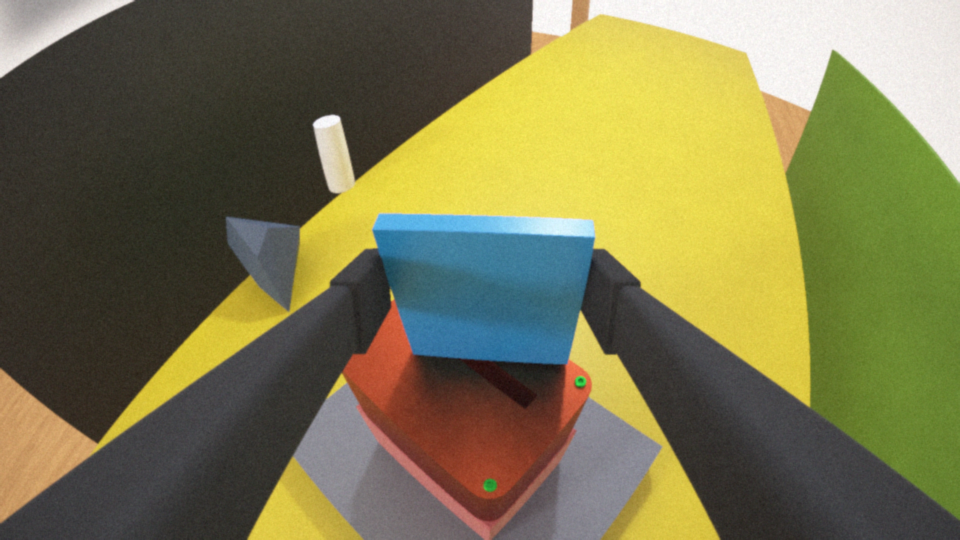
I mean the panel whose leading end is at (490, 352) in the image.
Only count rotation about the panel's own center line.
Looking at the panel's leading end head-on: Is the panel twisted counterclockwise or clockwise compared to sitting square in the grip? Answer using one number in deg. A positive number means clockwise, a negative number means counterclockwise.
-6
